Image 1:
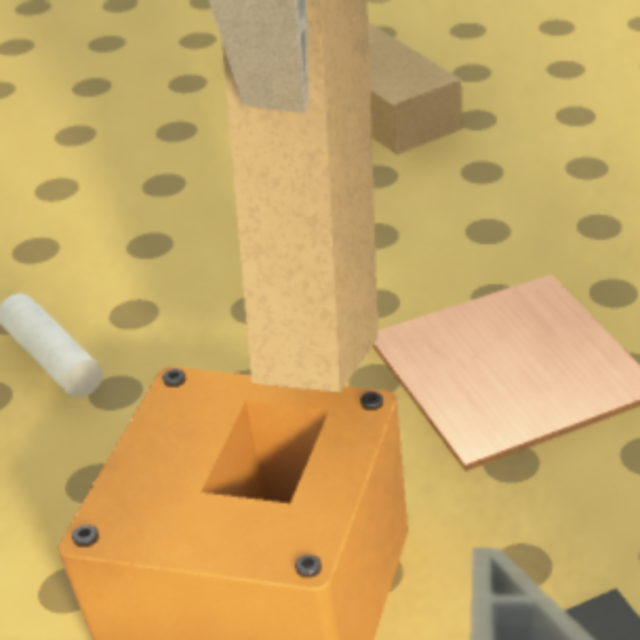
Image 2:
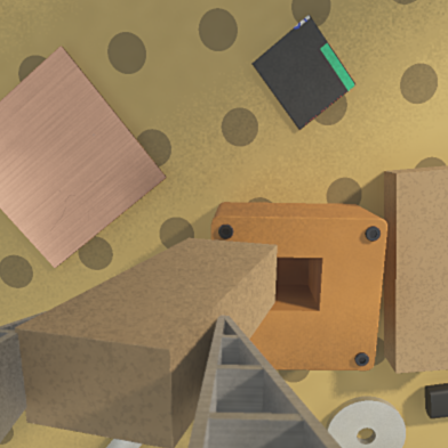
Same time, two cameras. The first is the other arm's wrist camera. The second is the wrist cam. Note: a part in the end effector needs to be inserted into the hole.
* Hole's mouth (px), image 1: (267, 449)
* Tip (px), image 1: (317, 360)
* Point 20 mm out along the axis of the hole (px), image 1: (254, 383)
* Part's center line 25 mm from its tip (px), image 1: (311, 257)
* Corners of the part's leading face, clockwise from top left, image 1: (297, 331), (378, 338), (339, 392), (252, 383)
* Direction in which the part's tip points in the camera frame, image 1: [-0.02, 0.86, 0.51]
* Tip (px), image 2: (231, 270)
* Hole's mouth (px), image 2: (279, 284)
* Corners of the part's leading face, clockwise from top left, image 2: (189, 237), (277, 244), (274, 302), (189, 293)
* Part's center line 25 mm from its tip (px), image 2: (208, 290)
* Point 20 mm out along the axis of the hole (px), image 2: (282, 299)
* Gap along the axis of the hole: 14 mm
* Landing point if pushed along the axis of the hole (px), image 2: (232, 261)
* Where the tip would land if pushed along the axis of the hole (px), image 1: (324, 404)

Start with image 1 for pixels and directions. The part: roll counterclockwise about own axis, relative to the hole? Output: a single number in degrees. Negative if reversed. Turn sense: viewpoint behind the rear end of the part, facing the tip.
-1

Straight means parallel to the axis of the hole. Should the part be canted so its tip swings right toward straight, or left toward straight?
Right

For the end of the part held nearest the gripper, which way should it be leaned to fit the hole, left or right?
left

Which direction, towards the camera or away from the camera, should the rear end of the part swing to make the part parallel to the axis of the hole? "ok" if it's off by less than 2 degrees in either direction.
Towards

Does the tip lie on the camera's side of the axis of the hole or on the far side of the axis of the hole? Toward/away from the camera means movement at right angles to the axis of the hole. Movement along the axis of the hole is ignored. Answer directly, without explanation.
Far side

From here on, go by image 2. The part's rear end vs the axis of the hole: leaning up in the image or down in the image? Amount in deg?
1 degree down

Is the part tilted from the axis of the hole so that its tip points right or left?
Right

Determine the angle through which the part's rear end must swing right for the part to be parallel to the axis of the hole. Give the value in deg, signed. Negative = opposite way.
15

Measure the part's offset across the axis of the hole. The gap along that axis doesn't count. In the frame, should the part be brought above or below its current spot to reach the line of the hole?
Below

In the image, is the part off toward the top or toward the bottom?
Top
